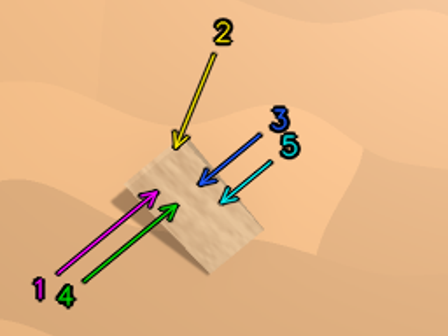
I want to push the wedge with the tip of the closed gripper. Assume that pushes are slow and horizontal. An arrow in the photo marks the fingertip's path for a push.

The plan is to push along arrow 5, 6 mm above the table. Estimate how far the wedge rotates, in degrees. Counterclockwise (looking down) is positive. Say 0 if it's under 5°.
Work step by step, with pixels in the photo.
The push goes from [270, 162] to [221, 202].
In the photo, it goes mostly left.
The center of mass is at [187, 195].
The push's line passes below the center of mass.
Pushing left, below the center of mass, turns it clockwise.
Answer: -32
